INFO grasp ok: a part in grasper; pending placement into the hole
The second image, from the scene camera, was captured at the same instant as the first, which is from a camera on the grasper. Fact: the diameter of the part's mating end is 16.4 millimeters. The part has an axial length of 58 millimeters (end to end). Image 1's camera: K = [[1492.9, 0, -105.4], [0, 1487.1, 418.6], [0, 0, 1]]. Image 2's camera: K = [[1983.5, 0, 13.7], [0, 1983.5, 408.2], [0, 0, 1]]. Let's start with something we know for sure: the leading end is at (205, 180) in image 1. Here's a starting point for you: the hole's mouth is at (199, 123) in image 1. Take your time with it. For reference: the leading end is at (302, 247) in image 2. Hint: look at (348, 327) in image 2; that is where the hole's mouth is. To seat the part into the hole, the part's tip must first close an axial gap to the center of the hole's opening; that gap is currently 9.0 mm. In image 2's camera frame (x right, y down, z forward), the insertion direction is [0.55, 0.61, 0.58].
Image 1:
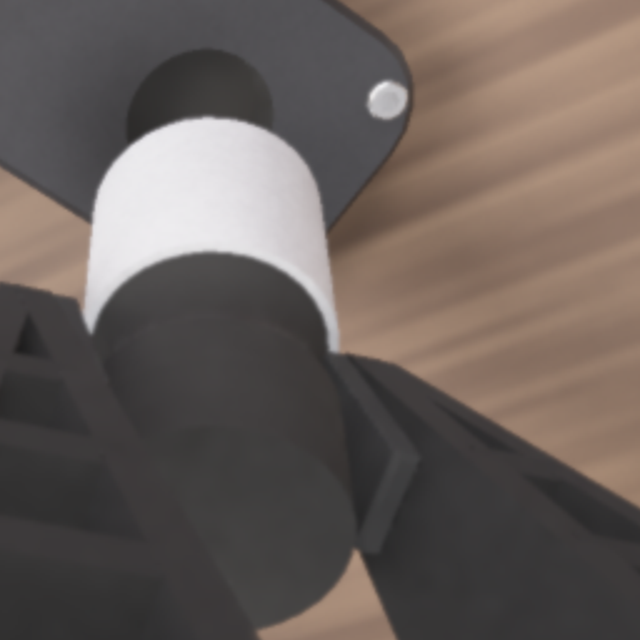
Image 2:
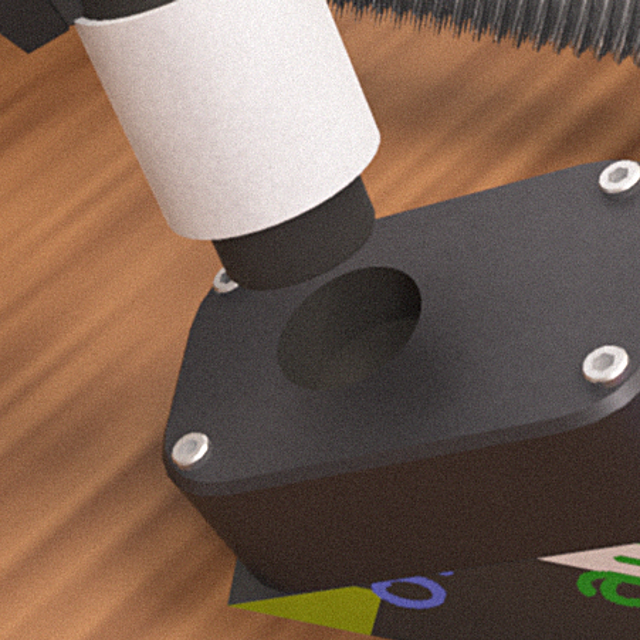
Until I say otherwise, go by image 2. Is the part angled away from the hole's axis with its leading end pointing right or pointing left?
left
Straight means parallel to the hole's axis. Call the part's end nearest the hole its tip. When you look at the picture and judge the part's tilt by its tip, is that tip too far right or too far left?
The tip is too far left.
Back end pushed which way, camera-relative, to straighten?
Toward the camera.
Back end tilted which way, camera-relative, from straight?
Away from the camera.
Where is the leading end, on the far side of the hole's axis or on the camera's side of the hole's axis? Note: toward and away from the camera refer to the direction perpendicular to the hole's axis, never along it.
far side
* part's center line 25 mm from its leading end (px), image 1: (207, 305)
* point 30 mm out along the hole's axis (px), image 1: (267, 206)
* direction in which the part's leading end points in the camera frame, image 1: [0.16, -0.60, 0.78]
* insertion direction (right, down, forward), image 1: [-0.03, -0.44, 0.90]
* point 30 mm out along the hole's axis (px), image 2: (207, 129)
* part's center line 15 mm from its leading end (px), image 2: (248, 122)
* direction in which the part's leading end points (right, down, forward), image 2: [0.43, 0.80, 0.43]
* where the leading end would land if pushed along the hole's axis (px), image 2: (341, 303)
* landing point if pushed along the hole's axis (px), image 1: (188, 156)
